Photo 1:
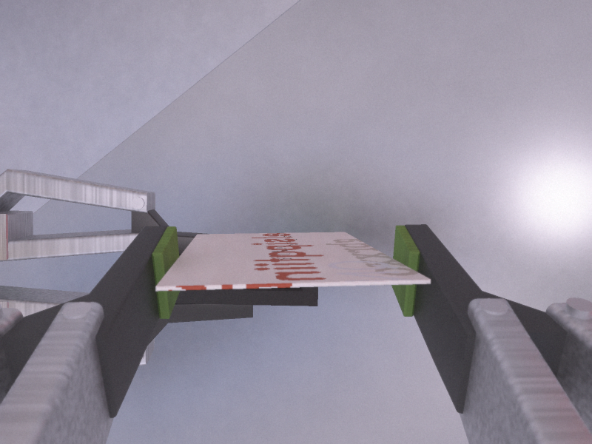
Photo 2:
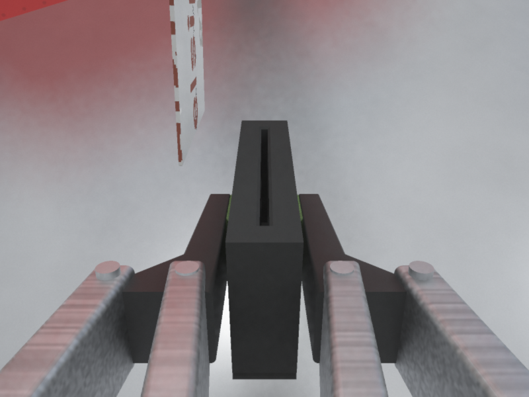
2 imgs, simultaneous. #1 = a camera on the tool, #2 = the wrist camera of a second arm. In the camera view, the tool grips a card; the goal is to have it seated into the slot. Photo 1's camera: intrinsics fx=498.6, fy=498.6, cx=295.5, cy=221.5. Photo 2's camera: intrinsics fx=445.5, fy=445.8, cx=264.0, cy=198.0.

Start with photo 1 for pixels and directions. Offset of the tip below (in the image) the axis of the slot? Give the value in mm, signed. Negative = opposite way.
-19
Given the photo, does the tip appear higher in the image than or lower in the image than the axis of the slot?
higher
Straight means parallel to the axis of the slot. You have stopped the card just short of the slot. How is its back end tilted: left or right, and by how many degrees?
Right, 5°
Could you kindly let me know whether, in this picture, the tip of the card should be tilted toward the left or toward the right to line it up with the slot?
The tip should be tilted toward the right.
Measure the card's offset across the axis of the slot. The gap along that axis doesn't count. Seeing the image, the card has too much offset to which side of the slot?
The right
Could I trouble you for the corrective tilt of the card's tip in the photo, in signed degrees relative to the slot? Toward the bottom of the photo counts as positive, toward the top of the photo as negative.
+2°
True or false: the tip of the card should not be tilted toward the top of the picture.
True
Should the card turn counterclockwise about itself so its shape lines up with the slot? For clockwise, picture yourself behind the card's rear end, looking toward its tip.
no
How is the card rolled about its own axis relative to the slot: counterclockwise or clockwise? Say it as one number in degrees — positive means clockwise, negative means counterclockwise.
-2
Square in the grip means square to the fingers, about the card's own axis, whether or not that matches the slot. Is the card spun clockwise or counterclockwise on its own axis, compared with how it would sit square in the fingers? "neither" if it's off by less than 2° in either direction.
neither
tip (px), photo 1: [272, 234]
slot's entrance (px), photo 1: [227, 285]
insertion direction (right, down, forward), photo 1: [-0.02, -0.06, 1.00]
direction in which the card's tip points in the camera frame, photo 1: [-0.10, -0.09, 0.99]
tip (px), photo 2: [194, 133]
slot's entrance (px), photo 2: [264, 165]
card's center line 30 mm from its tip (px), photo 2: [189, 17]
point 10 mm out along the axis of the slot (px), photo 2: [264, 127]
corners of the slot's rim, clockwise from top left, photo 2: [261, 127], [267, 127], [269, 223], [259, 223]
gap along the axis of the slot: 2 mm
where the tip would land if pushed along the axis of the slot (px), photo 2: [194, 141]
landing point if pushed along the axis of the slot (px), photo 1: [272, 233]
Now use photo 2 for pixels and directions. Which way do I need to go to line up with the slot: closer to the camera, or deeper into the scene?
Closer to the camera.
